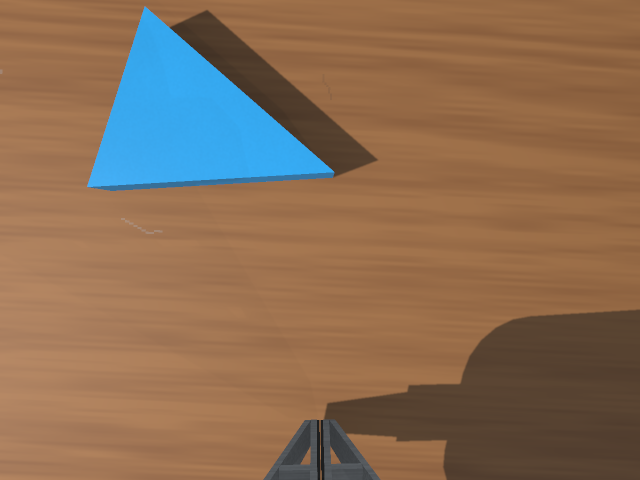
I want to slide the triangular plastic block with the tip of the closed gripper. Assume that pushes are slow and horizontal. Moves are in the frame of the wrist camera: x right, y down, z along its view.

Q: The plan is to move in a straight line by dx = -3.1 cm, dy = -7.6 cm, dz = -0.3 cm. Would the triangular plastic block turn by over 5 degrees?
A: No.

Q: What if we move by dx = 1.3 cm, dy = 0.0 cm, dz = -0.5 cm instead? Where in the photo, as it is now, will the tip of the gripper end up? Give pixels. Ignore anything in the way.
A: [370, 439]

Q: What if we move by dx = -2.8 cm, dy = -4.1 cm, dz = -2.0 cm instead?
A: [193, 284]
